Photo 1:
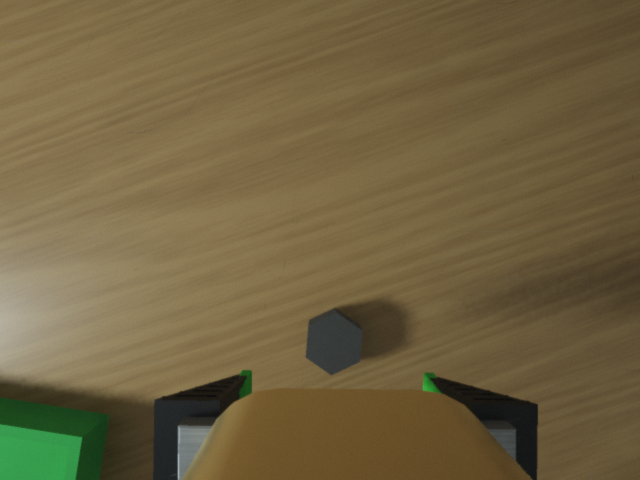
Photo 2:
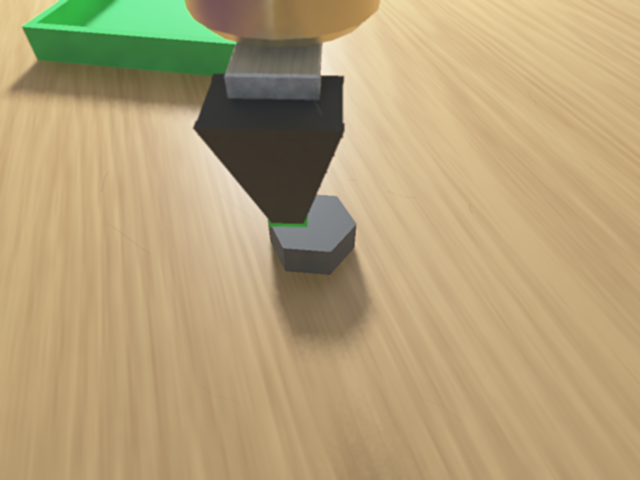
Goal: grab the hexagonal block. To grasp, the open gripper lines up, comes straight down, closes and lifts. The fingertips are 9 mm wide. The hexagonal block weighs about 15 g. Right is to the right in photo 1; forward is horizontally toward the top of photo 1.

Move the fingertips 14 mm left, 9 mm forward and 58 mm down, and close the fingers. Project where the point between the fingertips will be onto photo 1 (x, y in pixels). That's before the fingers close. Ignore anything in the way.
[312, 330]

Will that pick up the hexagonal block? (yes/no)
yes
